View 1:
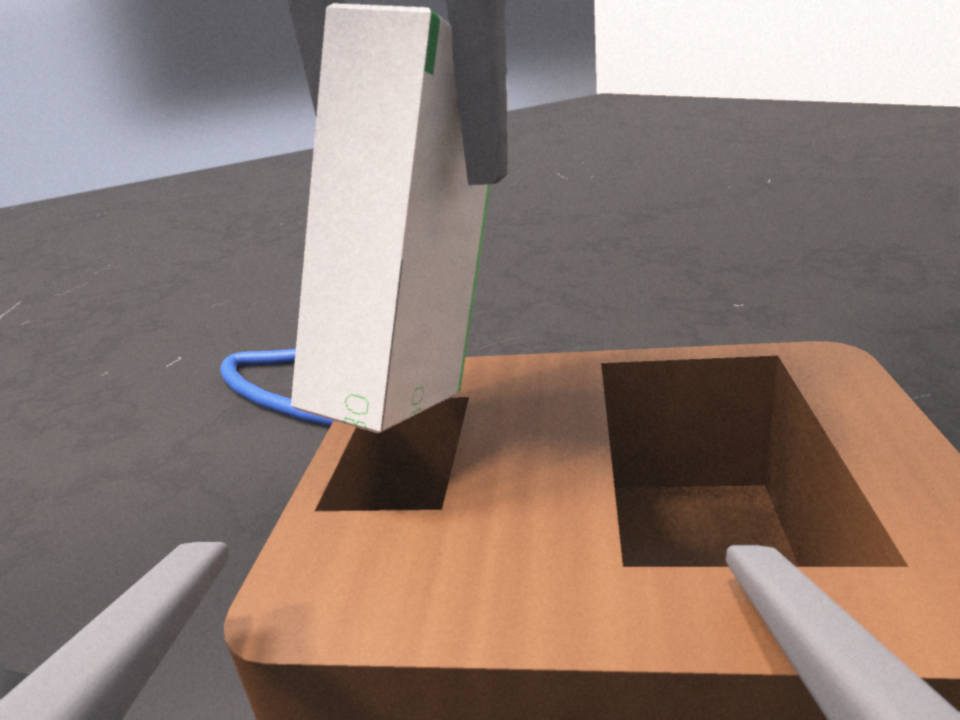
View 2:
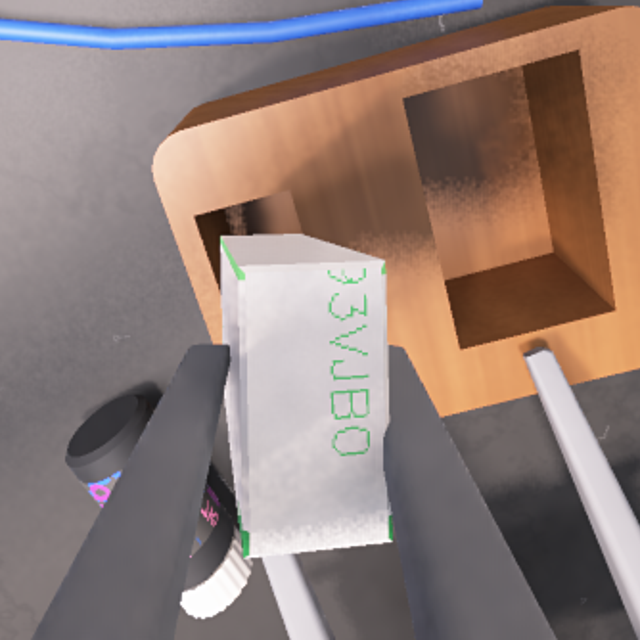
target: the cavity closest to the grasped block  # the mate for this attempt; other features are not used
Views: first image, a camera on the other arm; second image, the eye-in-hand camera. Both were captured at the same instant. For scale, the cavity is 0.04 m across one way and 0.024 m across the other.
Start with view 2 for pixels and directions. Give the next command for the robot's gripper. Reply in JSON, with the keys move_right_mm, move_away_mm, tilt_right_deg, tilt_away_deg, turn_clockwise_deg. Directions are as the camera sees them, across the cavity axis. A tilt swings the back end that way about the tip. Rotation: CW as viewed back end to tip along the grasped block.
{"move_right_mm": 0.2, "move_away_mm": -2.4, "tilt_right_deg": -6, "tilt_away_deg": 19, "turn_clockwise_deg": -16}
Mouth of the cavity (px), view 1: (400, 447)
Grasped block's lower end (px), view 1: (383, 401)
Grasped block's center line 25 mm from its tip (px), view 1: (398, 275)
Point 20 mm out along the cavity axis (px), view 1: (384, 362)
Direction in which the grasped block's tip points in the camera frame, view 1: [-0.15, 0.96, 0.22]
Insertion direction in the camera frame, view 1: [0.11, 0.89, 0.45]
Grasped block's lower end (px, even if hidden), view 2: (261, 309)
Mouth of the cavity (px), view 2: (265, 276)
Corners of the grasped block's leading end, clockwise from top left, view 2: (224, 239), (296, 237), (299, 379), (226, 384)
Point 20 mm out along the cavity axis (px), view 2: (262, 316)
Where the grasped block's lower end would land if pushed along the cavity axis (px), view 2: (263, 285)
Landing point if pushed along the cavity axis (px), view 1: (393, 453)
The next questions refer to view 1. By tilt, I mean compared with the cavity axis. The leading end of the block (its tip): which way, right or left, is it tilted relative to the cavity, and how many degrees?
Left, 17°
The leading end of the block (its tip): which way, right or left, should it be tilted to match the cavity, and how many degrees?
Right, 17°
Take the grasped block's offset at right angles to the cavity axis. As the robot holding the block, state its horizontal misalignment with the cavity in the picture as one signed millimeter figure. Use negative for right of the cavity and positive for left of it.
+1.6 mm
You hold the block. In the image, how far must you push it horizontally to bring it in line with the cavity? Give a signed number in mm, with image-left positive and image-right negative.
-1.6 mm
